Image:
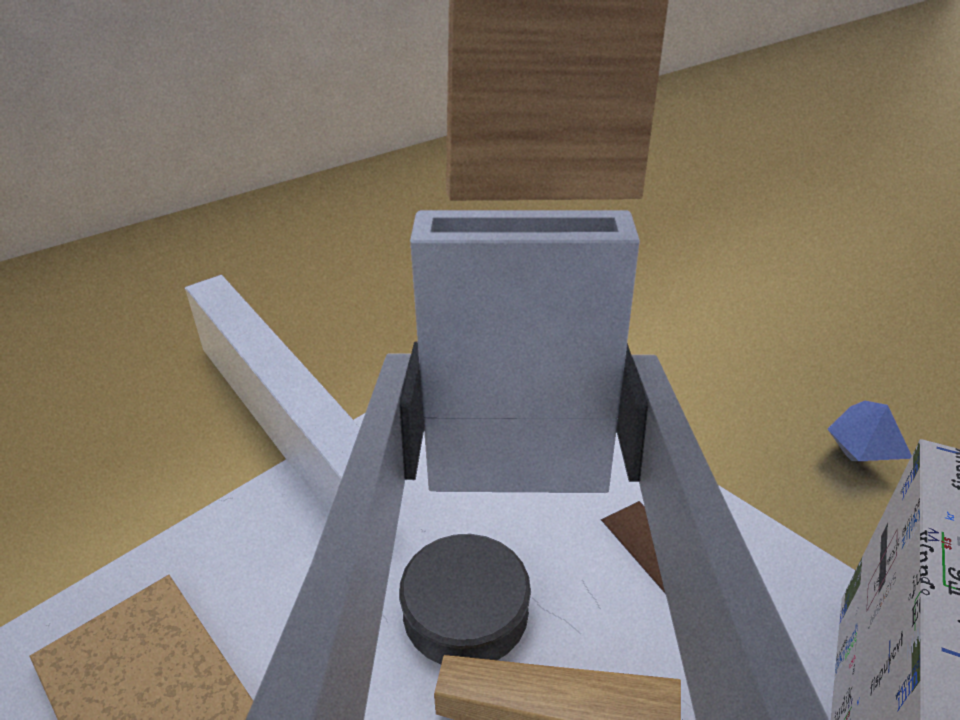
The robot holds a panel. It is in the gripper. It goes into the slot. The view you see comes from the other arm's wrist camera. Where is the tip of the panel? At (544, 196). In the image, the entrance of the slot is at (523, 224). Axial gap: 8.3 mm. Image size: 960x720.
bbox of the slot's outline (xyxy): [430, 217, 618, 232]
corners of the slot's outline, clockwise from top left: (432, 217), (614, 217), (618, 232), (430, 232)
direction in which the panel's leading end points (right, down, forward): [-0.04, 0.89, 0.45]
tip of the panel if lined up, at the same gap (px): (524, 177)
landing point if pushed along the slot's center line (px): (542, 245)
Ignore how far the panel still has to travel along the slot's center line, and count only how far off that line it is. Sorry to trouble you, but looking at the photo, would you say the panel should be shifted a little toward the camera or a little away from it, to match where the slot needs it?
away
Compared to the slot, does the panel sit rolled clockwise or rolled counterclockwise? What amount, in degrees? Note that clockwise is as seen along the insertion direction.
11 degrees counterclockwise
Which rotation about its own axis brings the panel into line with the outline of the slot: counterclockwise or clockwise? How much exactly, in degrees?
11 degrees clockwise
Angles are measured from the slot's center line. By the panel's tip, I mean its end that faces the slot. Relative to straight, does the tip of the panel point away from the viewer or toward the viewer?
toward
